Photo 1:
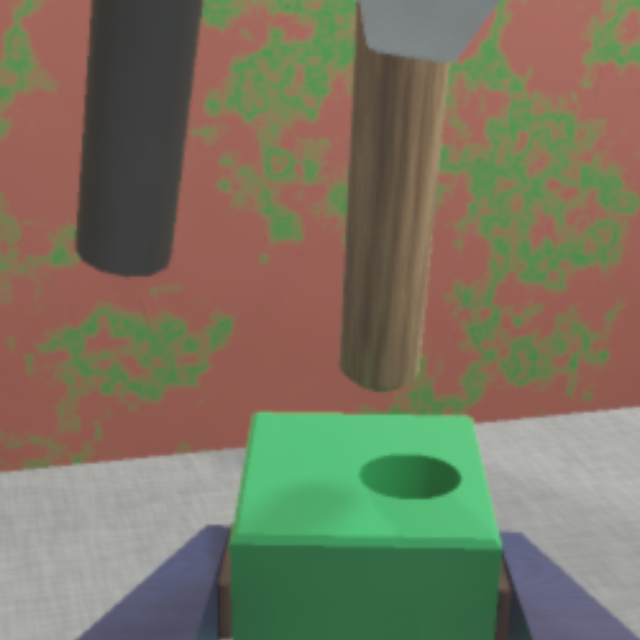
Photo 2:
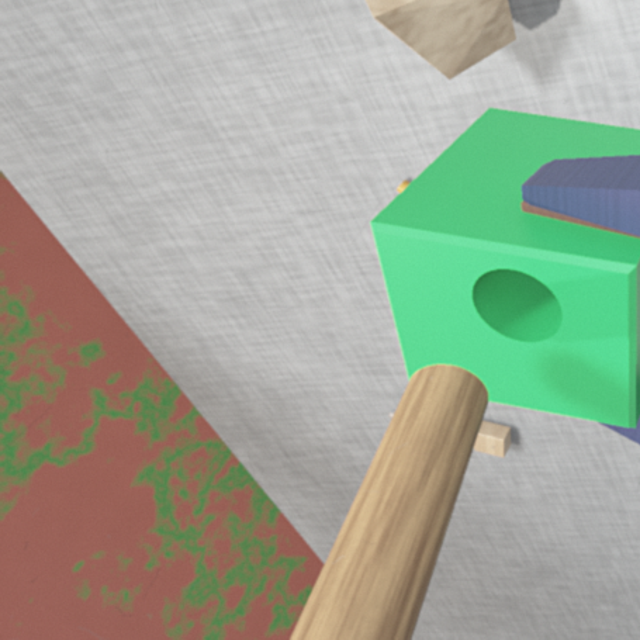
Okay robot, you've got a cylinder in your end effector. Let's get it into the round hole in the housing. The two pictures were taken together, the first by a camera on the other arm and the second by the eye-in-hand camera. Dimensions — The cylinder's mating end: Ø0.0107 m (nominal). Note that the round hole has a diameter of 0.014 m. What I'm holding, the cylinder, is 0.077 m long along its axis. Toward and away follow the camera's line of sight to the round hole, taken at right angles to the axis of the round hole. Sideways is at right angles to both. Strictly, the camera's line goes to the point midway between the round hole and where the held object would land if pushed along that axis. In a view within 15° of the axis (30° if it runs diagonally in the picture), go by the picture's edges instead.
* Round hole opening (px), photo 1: [410, 475]
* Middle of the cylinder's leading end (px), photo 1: [378, 376]
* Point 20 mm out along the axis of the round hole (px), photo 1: [416, 336]
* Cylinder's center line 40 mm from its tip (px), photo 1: [400, 79]
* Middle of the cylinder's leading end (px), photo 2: [452, 384]
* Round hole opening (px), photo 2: [516, 306]
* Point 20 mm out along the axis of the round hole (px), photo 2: [453, 407]
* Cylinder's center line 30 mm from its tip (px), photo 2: [370, 594]
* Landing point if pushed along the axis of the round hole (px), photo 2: [491, 324]
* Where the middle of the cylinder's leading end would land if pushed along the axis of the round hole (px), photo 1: [375, 460]
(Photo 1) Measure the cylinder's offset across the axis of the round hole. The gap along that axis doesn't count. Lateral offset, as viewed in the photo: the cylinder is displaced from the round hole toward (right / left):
Left
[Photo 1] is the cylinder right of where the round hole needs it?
no
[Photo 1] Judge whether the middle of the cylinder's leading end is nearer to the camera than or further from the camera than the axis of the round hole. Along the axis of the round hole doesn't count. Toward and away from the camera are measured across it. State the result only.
Further
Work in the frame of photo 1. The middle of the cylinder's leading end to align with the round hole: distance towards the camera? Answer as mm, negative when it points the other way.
4.2
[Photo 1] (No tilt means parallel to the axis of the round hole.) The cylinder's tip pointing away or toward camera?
away
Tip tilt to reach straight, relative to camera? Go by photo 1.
11° toward the camera.
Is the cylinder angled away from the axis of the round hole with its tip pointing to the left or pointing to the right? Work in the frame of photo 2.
Left
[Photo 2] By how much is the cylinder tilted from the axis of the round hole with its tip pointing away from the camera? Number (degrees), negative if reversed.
7
